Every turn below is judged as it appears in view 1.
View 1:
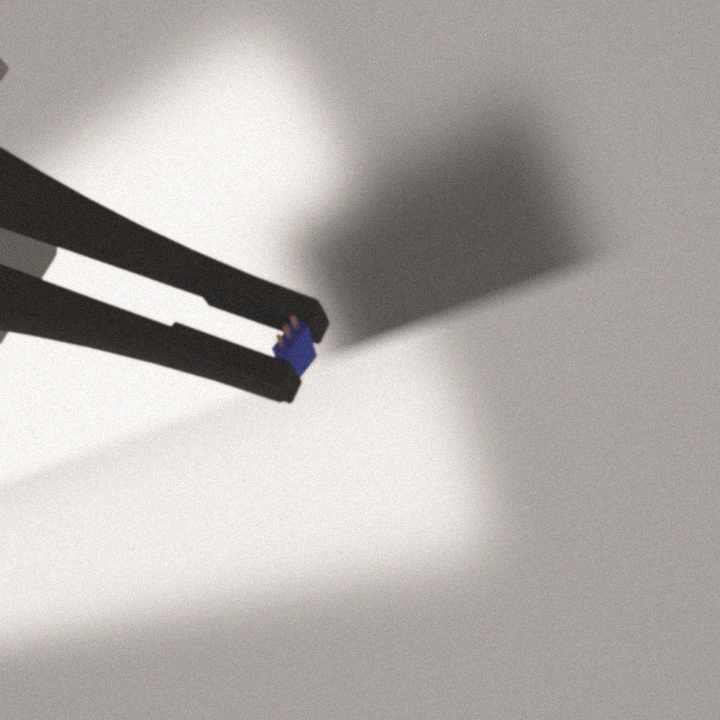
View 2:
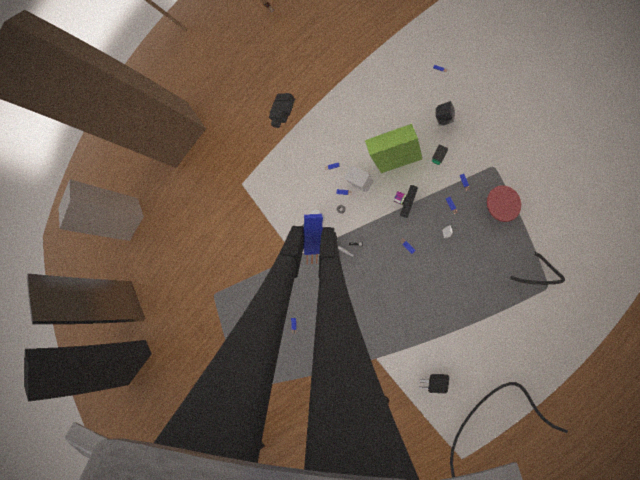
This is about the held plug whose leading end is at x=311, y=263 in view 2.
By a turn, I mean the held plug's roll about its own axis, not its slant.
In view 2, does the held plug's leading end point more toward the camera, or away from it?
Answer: away
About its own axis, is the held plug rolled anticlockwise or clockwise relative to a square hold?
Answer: clockwise
